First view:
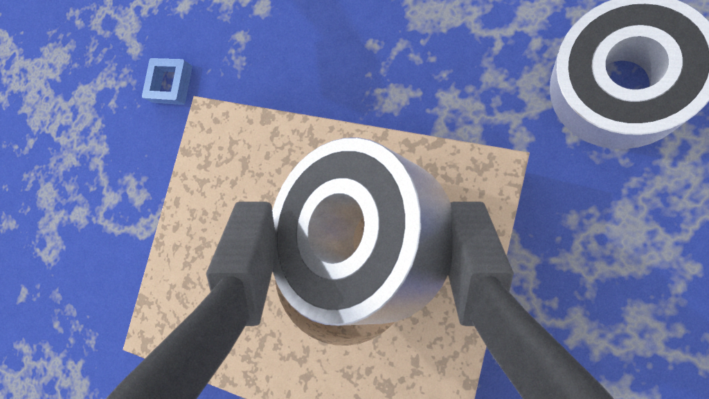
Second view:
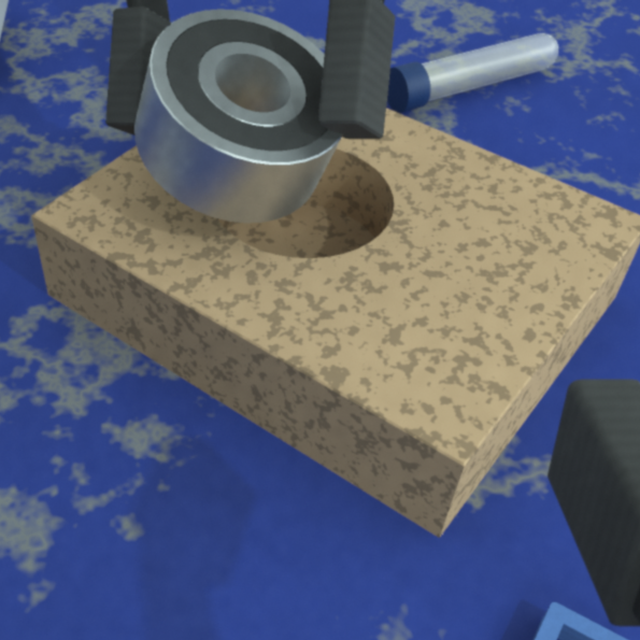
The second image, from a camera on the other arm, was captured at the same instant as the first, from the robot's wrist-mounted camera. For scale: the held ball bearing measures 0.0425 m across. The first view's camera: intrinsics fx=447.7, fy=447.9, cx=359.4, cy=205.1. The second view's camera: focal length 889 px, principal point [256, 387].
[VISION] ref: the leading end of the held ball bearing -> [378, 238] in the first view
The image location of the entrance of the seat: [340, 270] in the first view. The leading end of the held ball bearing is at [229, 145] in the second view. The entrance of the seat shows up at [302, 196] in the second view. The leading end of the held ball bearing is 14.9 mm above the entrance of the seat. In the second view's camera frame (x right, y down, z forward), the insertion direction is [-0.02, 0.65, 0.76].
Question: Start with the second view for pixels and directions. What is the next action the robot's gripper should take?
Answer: Tilt the held ball bearing's rear end 15 degrees to the left and 11 degrees further from the camera, pivoting on its leading end. Move the held ball bearing 17.1 mm to the right and 2.1 mm further from the camera. Then guide it straight in.
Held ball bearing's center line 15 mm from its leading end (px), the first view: [344, 230]
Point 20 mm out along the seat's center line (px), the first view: [316, 270]
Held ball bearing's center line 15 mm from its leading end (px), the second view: [248, 95]
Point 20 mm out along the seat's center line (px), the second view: [308, 123]
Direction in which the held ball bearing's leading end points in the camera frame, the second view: [-0.28, 0.46, 0.84]
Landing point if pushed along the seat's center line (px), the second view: [229, 199]
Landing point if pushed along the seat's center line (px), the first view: [390, 241]
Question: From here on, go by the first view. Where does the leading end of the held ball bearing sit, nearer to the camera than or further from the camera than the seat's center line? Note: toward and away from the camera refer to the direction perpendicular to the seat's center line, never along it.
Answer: Nearer
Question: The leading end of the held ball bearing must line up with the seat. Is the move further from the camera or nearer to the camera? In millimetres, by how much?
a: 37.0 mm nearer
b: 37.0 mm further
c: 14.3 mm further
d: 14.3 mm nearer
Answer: c
